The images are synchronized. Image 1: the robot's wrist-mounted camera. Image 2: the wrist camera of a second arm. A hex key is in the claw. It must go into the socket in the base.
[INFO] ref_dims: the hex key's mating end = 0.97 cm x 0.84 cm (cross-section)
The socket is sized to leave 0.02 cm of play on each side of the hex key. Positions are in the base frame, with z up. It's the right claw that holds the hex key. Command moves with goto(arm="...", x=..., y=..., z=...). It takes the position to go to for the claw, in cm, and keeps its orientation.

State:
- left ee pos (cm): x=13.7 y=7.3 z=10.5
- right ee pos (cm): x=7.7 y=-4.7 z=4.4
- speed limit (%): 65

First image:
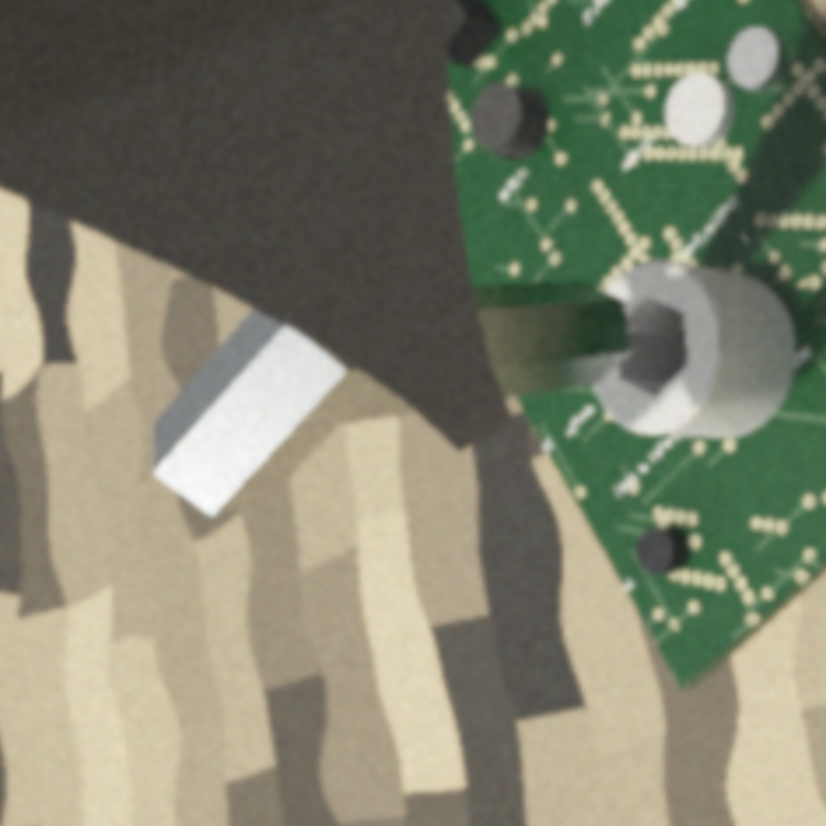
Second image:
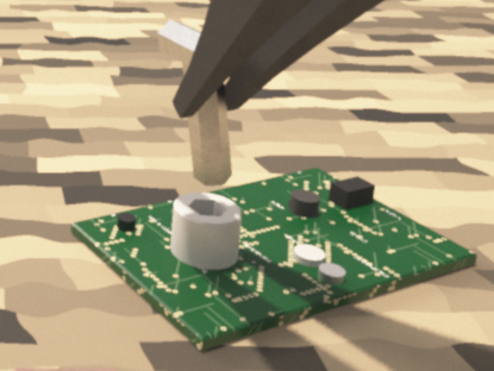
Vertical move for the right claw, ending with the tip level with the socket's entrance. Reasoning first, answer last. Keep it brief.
Now at x=7.7 y=-4.7 z=4.4
Move by x=0.0 y=0.0 z=-0.8
x: 7.7 + 0.0 = 7.7
y: -4.7 + 0.0 = -4.7
z: 4.4 - 0.8 = 3.6
Answer: goto(arm="right", x=7.7, y=-4.7, z=3.6)
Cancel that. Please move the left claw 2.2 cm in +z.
goto(arm="left", x=13.7, y=7.3, z=12.7)
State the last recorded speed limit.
65%
